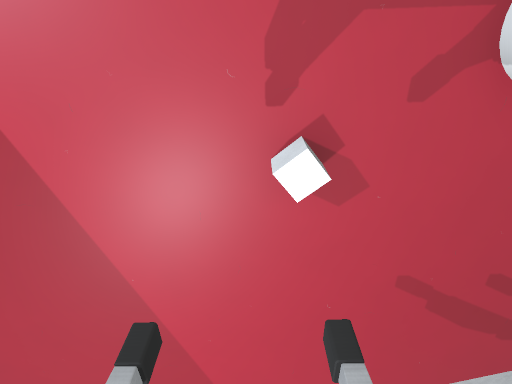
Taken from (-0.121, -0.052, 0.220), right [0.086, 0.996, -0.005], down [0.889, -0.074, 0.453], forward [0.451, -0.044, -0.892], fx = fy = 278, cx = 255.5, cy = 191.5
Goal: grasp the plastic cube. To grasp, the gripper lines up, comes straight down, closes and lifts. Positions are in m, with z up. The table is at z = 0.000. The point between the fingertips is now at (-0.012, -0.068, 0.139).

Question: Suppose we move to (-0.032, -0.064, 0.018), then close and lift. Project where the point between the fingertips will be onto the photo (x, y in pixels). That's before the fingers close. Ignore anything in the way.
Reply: (251, 176)

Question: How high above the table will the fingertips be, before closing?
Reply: 0.018 m

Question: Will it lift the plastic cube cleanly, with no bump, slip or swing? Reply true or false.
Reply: false
